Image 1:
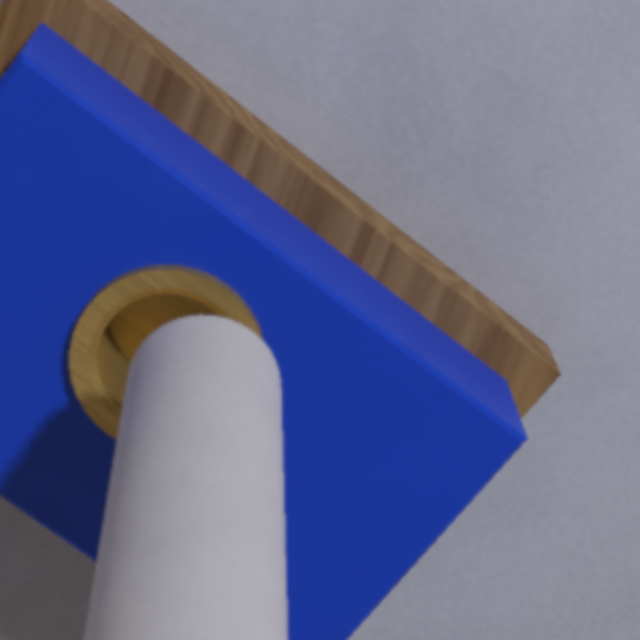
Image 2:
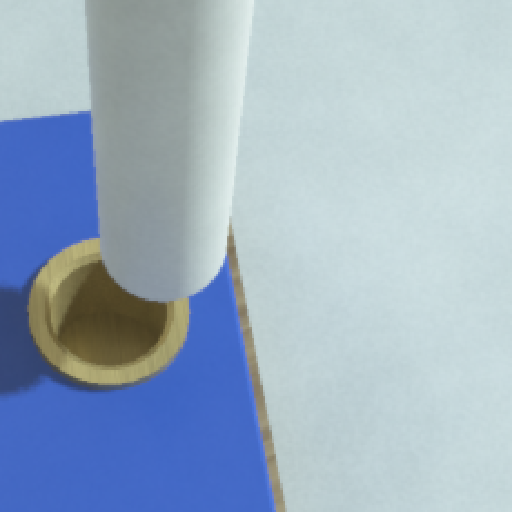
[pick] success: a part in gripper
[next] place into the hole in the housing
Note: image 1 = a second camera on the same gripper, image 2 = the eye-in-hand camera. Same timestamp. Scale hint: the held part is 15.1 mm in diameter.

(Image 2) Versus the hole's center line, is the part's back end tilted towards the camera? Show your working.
If it were straight, the part would be seen about 27° from end-on
It's seen about 25° from end-on
Its back end leans 27 - 25 = 2° towards the camera, so its tip points away from the camera
Answer: Yes
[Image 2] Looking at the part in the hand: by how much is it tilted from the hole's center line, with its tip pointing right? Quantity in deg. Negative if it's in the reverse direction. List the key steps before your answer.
Tip at (163, 243)
30 mm back along its center line: (166, 118)
If it were straight, that would be at (177, 108)
The difference has a component of 10.7 px left
At about 9.8 px/mm, that's 10.7 / 9.8 = 1.1 mm
Its back end leans asin(1.1 / 30) = 2° that way, so its tip points right
Answer: +2
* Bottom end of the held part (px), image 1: (204, 387)
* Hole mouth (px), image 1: (167, 363)
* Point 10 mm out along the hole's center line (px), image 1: (163, 395)
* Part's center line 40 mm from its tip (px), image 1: (190, 585)
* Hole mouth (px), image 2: (108, 309)
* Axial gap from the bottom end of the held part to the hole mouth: 19.1 mm
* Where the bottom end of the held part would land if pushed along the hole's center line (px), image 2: (156, 310)
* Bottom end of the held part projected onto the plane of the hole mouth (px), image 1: (208, 326)
